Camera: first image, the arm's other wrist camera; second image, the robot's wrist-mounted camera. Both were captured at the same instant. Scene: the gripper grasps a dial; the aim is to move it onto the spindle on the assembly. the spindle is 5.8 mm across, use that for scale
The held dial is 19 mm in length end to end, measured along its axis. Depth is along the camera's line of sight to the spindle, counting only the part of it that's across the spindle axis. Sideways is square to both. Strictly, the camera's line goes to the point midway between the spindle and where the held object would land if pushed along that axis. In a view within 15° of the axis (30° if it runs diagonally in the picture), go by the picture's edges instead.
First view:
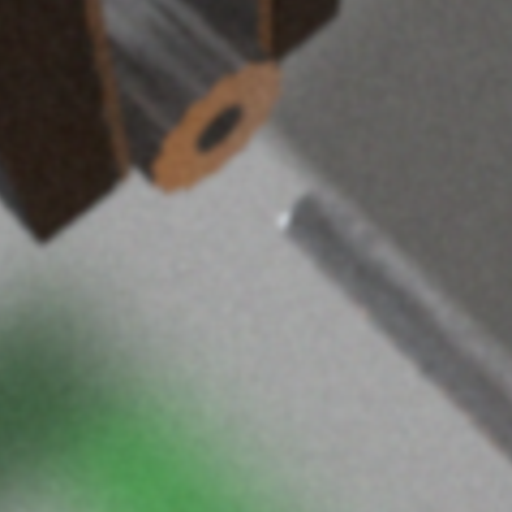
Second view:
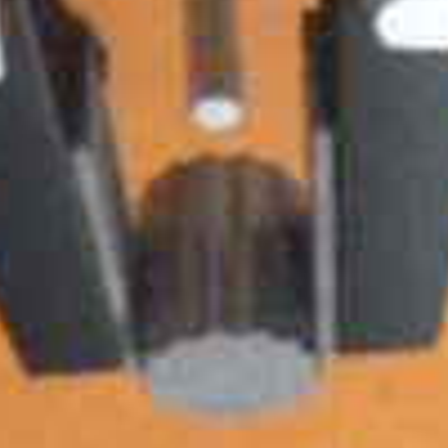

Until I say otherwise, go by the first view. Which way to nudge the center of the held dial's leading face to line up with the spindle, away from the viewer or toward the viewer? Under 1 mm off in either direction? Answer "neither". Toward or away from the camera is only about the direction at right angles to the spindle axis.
neither
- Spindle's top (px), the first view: (299, 208)
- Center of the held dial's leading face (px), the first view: (219, 129)
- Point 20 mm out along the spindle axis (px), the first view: (158, 68)
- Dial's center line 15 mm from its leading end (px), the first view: (118, 28)
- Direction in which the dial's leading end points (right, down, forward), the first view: [0.64, 0.60, -0.48]
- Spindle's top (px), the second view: (216, 113)
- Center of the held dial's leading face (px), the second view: (220, 203)
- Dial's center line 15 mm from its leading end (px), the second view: (227, 338)
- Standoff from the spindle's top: 11.1 mm
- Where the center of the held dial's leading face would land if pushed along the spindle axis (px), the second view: (216, 113)
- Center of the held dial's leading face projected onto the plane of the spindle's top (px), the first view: (299, 208)
